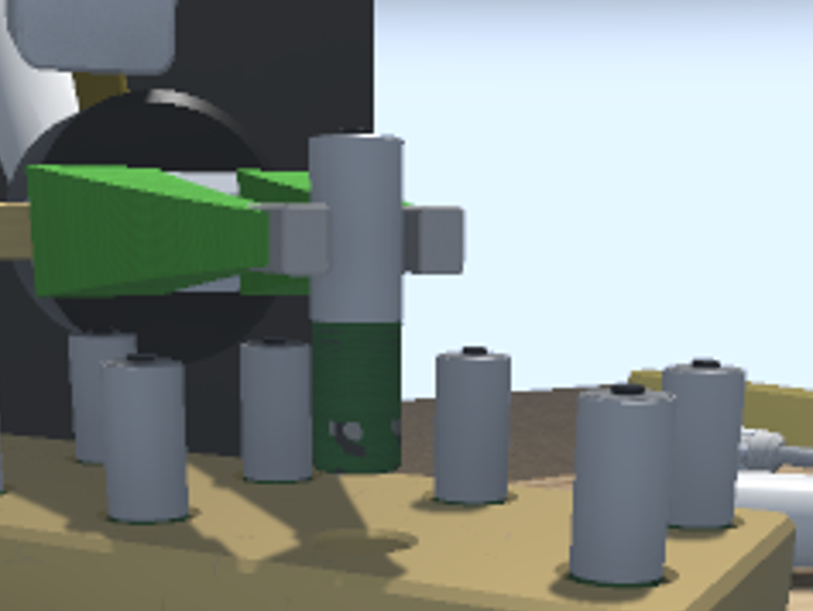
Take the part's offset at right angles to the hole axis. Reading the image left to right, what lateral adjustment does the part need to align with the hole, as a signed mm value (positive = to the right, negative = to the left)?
+1.0 mm
